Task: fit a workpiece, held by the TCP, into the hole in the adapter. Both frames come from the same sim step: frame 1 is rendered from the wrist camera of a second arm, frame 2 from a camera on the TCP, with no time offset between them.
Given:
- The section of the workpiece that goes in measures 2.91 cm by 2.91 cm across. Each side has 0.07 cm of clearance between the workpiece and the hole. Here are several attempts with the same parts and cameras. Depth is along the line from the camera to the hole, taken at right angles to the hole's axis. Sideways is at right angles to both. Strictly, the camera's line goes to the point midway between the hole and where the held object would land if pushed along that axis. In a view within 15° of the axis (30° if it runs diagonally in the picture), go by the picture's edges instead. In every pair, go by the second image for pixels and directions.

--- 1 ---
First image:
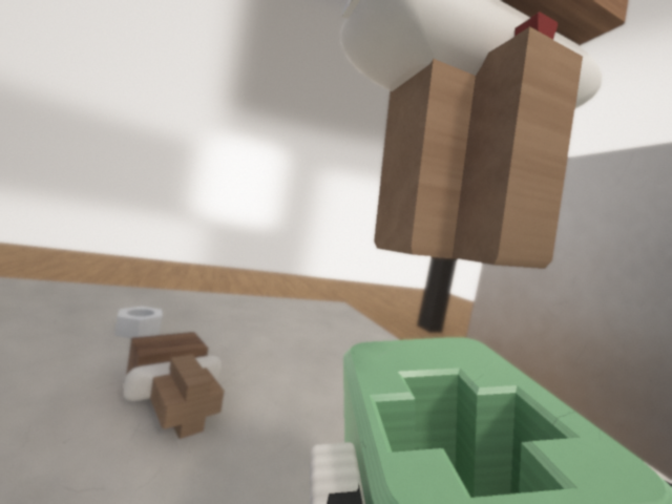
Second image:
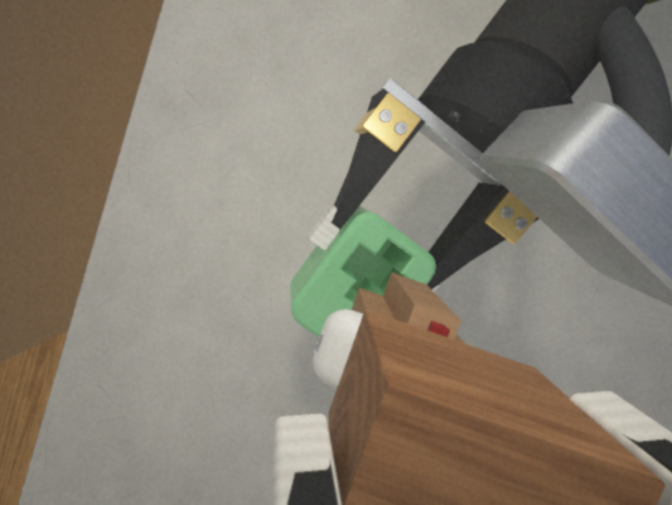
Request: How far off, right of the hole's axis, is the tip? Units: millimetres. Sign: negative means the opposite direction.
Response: -3

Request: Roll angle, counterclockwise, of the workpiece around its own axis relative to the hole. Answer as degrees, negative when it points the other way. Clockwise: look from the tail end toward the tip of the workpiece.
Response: 18

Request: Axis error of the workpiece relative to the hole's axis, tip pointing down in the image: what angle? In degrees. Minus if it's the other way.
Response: 3

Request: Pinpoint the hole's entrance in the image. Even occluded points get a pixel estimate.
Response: [379, 277]

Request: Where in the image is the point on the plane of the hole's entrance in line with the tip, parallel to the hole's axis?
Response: [372, 287]

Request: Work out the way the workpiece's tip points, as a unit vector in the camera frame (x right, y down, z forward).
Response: [0.05, -0.06, 1.00]

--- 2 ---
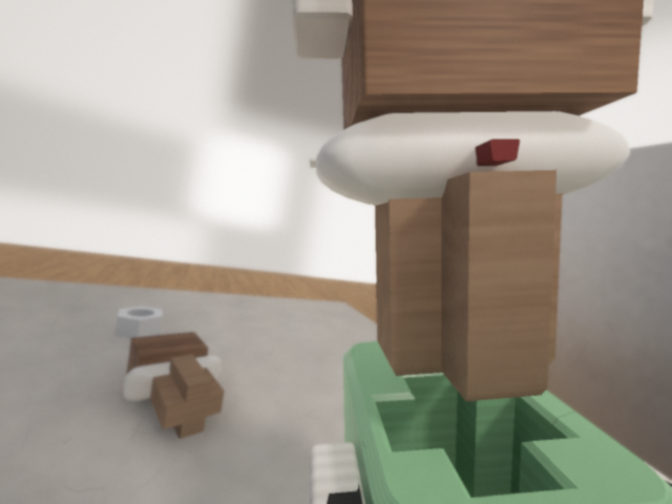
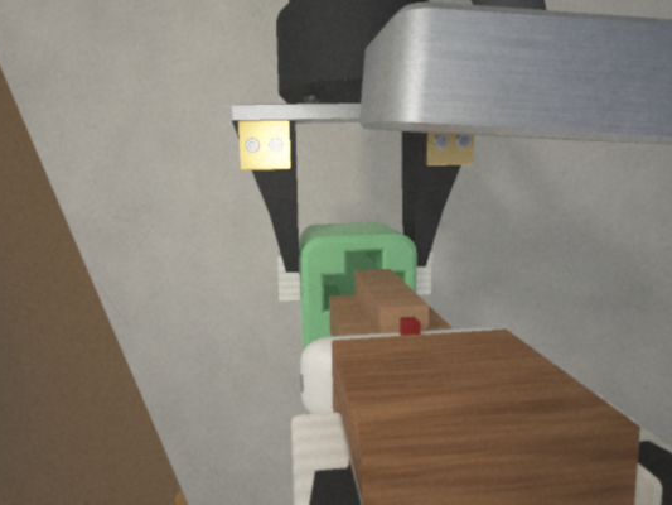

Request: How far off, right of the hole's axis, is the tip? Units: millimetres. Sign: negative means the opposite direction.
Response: -1

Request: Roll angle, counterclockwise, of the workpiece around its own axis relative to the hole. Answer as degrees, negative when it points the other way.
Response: 0

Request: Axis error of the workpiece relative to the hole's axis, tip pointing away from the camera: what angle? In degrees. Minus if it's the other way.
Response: -1

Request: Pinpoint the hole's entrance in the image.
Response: [365, 292]

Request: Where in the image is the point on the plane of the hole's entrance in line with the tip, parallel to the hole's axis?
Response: [365, 299]

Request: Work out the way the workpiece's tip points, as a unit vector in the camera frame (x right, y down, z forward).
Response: [-0.08, -0.10, 0.99]

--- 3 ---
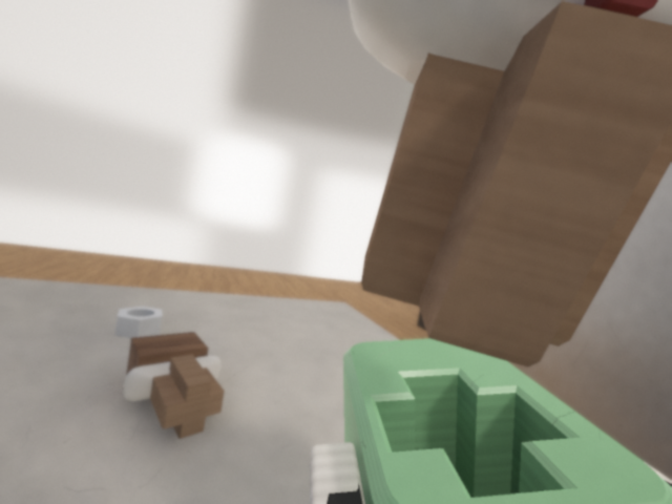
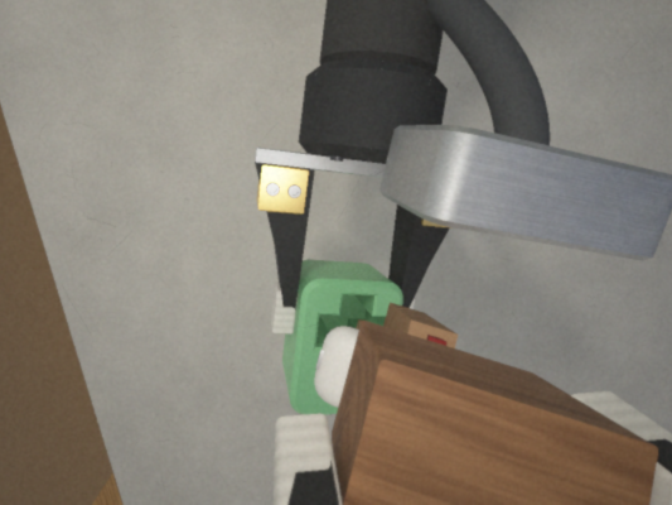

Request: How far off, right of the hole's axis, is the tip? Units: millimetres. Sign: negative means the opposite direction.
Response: 8

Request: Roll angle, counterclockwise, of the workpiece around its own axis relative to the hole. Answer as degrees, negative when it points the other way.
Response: -11

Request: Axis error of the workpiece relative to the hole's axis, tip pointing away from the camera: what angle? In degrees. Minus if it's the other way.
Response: 19

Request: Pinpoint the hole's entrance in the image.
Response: [355, 332]

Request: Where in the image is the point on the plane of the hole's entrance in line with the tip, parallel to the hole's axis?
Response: [370, 319]

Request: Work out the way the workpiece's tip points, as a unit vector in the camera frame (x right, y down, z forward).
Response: [0.05, 0.13, 0.99]

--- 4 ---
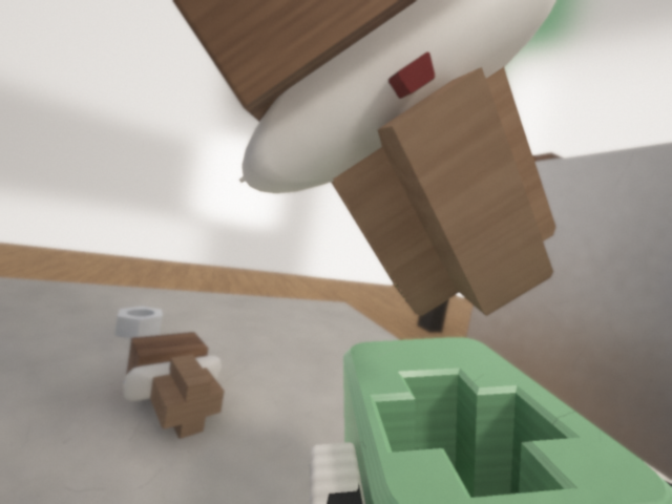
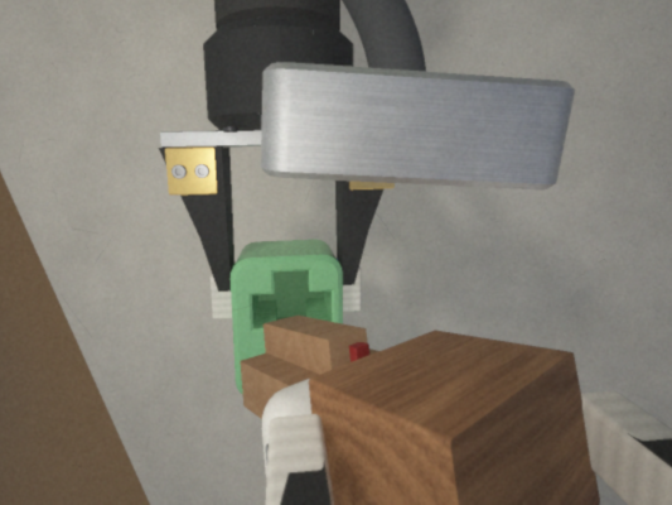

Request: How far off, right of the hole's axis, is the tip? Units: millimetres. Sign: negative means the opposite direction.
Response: -4

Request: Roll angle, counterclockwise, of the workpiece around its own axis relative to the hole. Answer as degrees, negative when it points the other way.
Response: 0

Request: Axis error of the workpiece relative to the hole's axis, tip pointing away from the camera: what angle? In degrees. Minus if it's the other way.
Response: 15

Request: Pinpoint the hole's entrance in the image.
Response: [292, 310]

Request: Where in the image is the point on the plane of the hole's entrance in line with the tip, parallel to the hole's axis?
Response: [283, 327]

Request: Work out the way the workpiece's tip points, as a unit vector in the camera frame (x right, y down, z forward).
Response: [-0.58, 0.15, 0.80]
